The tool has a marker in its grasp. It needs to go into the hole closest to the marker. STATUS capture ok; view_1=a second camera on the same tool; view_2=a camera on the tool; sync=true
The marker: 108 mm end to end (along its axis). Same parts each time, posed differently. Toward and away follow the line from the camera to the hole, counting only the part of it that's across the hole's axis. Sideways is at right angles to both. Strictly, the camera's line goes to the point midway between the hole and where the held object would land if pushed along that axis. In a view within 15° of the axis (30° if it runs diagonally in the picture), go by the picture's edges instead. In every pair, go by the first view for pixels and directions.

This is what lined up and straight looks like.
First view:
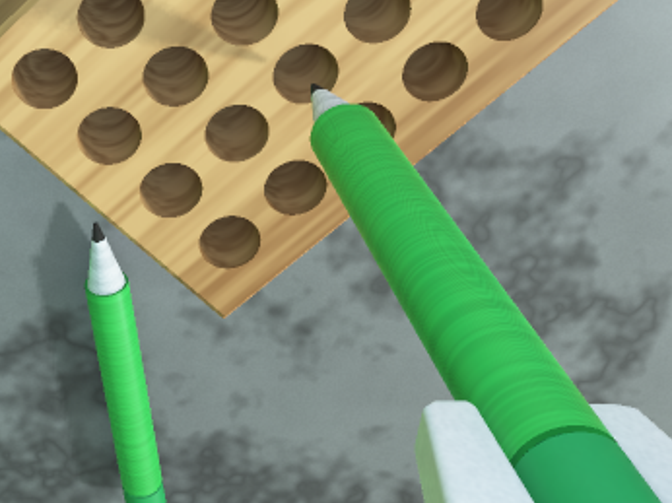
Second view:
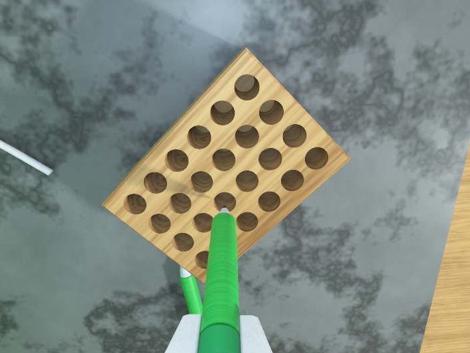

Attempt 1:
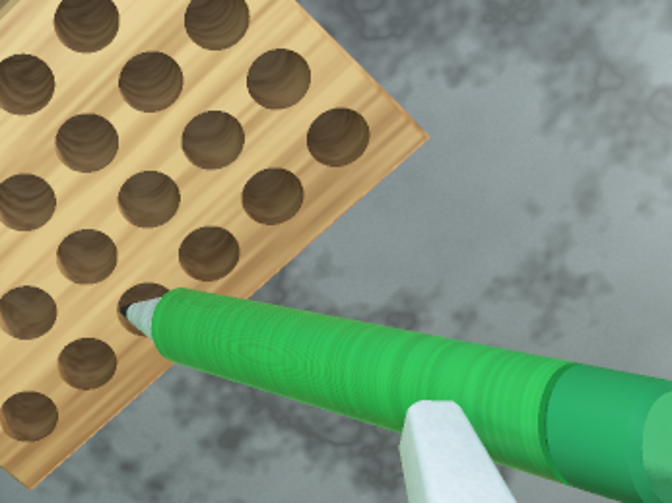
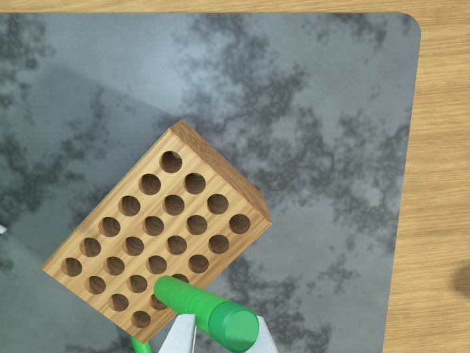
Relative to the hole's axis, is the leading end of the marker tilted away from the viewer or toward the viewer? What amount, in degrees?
away, 20°
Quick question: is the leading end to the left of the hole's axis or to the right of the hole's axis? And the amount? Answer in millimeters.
right, 5 mm
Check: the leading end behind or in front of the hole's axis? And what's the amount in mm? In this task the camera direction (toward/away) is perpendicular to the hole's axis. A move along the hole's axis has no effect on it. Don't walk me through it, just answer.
in front, 1 mm
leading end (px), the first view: (121, 310)

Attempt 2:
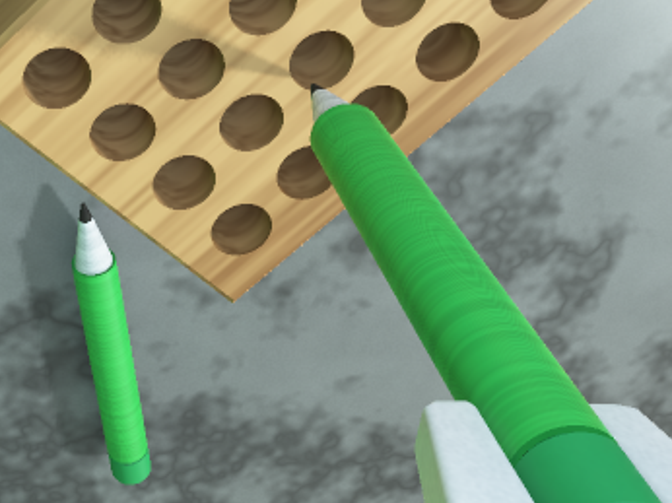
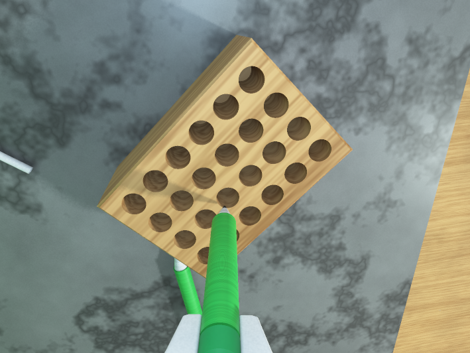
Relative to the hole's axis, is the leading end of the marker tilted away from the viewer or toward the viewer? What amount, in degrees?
away, 7°
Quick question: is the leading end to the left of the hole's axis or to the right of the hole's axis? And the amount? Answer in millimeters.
left, 4 mm
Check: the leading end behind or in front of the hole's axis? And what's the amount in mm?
behind, 2 mm
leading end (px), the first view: (313, 86)

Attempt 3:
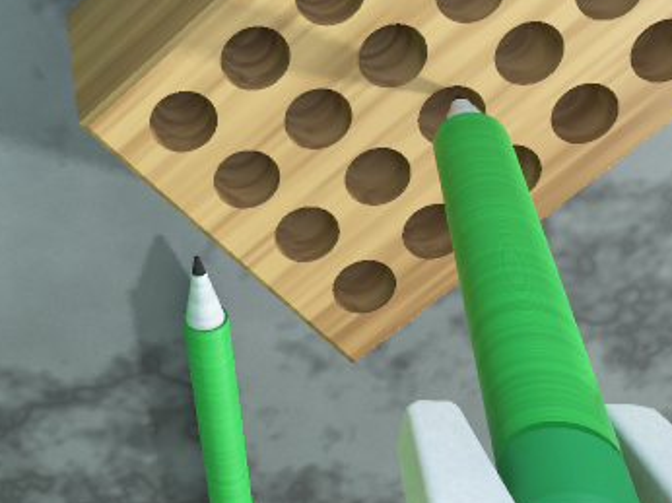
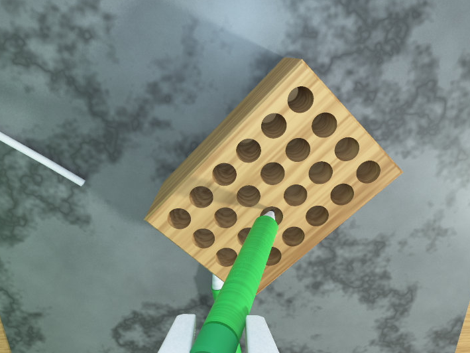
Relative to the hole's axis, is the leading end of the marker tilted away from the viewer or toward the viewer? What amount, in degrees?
away, 12°
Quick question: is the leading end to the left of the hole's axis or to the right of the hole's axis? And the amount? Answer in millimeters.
right, 4 mm
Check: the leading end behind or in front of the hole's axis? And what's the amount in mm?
in front, 3 mm
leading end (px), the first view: (458, 96)

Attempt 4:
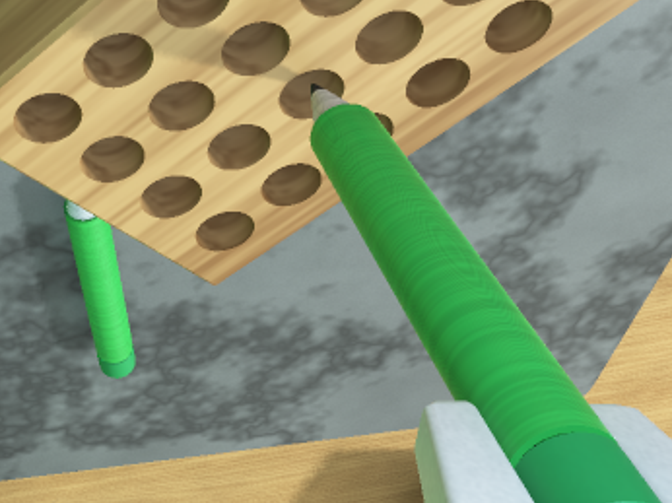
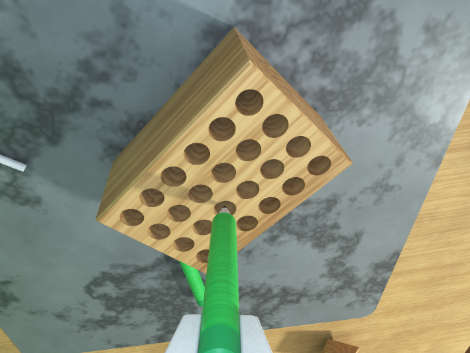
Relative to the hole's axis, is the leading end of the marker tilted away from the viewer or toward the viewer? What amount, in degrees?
away, 18°
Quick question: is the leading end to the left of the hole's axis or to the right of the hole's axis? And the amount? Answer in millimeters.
right, 1 mm
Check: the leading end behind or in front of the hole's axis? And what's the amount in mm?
in front, 2 mm
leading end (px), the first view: (313, 86)
